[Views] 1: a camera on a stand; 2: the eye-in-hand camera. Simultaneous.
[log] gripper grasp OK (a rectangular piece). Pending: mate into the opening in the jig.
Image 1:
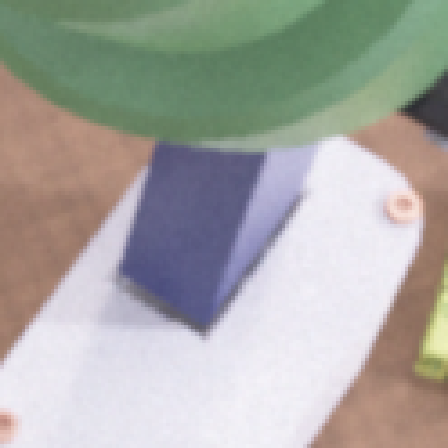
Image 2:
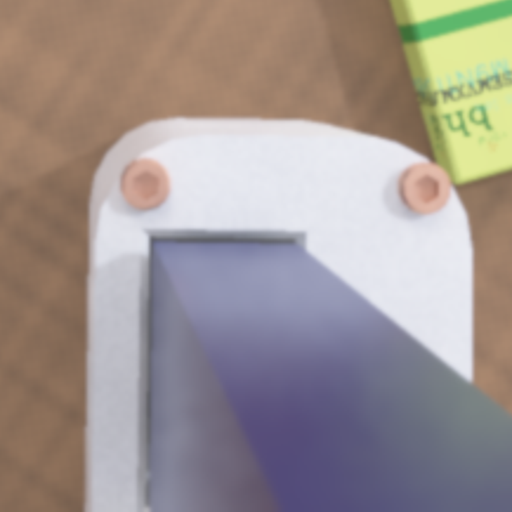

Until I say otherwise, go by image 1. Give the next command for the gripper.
It's lined up and straight, so slide it straight in.
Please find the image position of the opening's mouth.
(208, 235)
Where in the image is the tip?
(209, 231)
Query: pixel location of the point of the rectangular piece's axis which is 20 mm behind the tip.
(230, 173)
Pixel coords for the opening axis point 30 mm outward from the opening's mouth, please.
(238, 146)
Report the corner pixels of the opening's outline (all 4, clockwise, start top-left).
(213, 138), (304, 192), (203, 335), (112, 279)
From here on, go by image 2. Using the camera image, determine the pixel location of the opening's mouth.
(222, 374)
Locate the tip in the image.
(223, 375)
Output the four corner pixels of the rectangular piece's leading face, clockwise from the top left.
(162, 251), (286, 253), (284, 501), (159, 500)
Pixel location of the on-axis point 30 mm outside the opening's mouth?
(259, 452)
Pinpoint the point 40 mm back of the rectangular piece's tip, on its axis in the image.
(280, 491)
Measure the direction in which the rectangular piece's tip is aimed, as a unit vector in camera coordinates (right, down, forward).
[-0.01, 0.06, 1.00]
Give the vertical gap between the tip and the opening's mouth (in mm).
1.2 mm
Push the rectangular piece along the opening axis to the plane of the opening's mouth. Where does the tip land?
(222, 373)
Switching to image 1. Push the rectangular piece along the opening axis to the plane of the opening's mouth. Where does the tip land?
(208, 235)
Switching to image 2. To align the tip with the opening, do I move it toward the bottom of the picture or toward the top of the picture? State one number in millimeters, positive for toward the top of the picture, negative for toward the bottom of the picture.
-0.1
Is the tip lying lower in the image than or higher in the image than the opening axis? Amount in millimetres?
Higher, 0.1 mm
